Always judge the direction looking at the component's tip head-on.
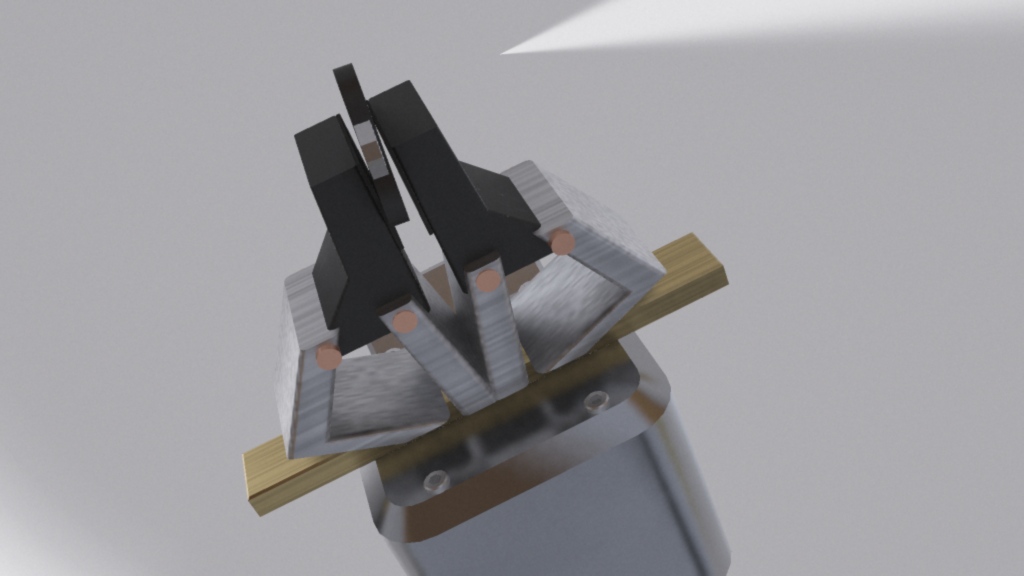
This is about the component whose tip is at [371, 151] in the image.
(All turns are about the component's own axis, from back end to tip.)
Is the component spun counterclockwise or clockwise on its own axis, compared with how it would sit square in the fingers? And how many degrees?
6° clockwise
